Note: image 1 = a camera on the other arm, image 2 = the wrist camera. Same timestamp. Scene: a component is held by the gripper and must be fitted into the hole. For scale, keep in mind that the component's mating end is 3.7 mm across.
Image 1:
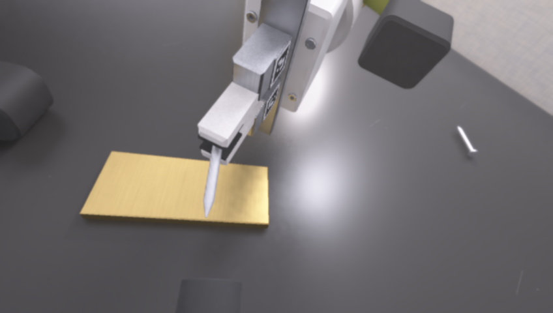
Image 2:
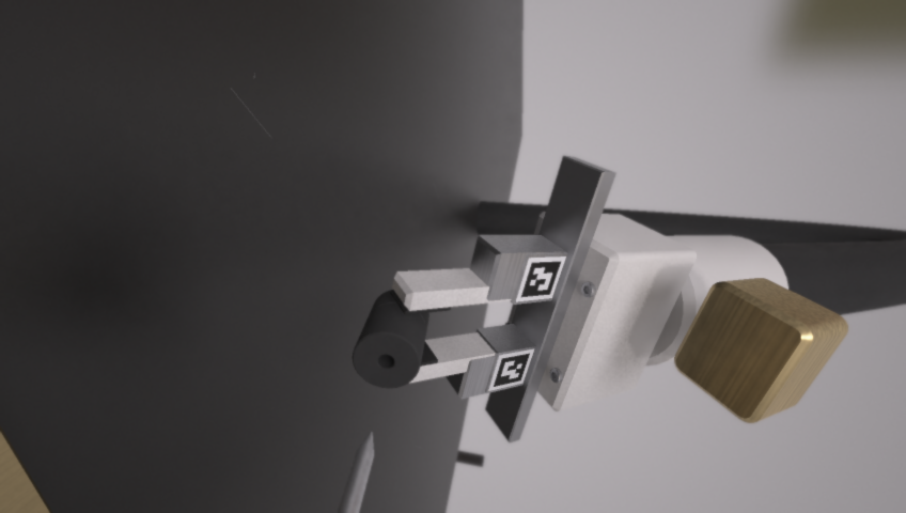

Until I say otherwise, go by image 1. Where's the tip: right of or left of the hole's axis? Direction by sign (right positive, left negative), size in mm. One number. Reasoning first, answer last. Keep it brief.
Tip at (205, 217), hole at (212, 280)
Gap along the axis ≈ 18.2 mm
Pushed straight in, it lands at (195, 279)
Its miss has a component of 17.0 px left
Scale that way ≈ 3.53 px/mm
Offset = 17.0 / 3.53 = 4.8 mm
Answer: -4.8
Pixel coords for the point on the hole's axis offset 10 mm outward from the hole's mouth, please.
(217, 244)
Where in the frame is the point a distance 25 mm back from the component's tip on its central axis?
(216, 151)
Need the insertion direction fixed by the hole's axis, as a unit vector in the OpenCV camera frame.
[-0.02, 0.87, -0.50]
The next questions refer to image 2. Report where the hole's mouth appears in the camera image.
(386, 362)
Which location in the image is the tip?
(371, 432)
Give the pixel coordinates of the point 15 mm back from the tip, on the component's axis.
(352, 496)
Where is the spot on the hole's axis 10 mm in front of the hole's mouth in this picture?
(377, 389)
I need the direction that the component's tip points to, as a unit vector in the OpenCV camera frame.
[0.04, -0.38, 0.92]
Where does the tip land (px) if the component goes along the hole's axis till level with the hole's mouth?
(387, 377)
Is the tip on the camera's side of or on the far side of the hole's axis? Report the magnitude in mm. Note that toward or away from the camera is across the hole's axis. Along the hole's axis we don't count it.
far side, 4.6 mm
